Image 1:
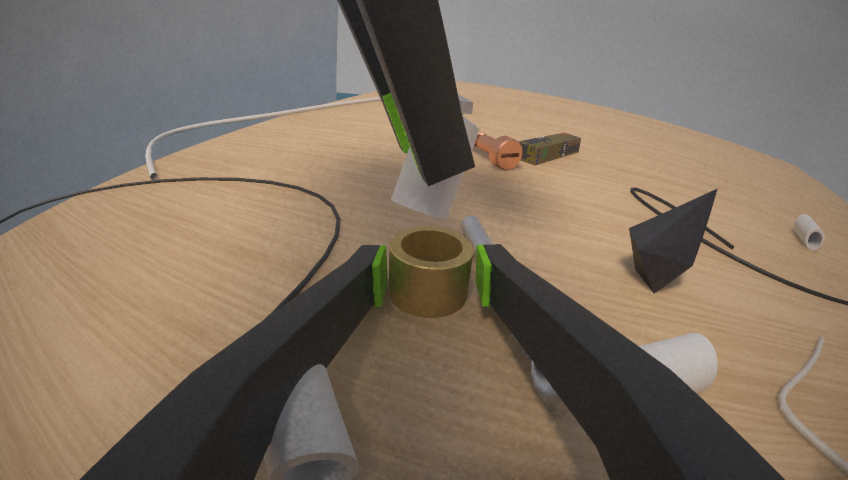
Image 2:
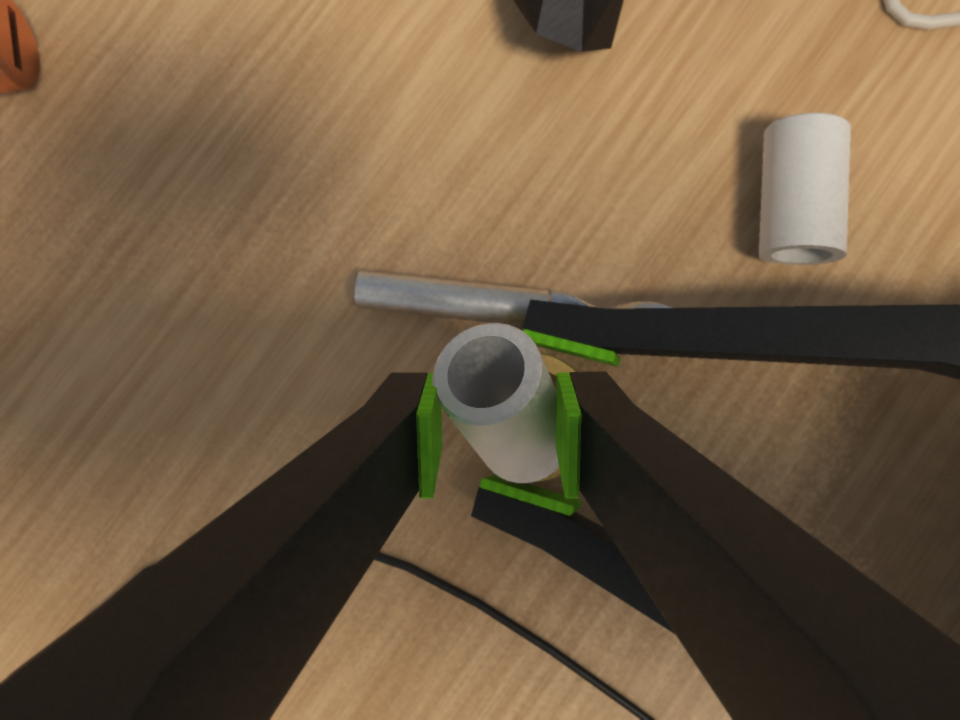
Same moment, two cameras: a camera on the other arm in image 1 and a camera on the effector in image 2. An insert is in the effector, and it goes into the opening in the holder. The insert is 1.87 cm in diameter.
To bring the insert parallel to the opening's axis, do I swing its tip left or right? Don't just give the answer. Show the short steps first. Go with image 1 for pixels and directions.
Tip at (419,209)
10 mm back along its center line: (429,179)
If it were straight, that would be at (421,179)
The difference has a component of 8.6 px right
At about 3.25 px/mm, that's 8.6 / 3.25 = 2.6 mm
Its rear end leans asin(2.6 / 10) = 15° that way, so its tip points left
So: right
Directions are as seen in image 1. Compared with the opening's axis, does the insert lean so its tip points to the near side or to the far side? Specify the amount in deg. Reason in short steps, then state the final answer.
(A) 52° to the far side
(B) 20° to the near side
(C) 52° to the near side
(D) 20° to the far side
If it were straight, the insert would be seen about 65° from end-on
It's seen about 85° from end-on
Its rear end leans 85 - 65 = 20° to the far side, so its tip points to the near side
So: B
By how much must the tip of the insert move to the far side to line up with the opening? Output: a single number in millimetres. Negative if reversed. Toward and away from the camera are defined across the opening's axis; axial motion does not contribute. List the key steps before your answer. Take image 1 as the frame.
Tip at (419,209), opening at (431,245)
Gap along the axis ≈ 12.4 mm
Pushed straight in, it lands at (417,243)
Its miss has a component of 0.5 px to the far side
Scale that way ≈ 1.51 px/mm
Offset = 0.5 / 1.51 = 0.3 mm
So: -0.3
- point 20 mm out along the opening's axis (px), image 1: (436,188)
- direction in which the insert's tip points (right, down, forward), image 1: [-0.33, 0.93, 0.15]
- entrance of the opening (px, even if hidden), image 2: (531,416)
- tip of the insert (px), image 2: (525,437)
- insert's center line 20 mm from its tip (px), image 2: (500,396)
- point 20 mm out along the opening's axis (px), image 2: (535,412)
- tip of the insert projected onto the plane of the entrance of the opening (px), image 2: (523,437)
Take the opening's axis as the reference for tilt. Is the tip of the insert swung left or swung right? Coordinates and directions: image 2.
It's swung right.
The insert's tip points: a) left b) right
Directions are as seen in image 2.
b
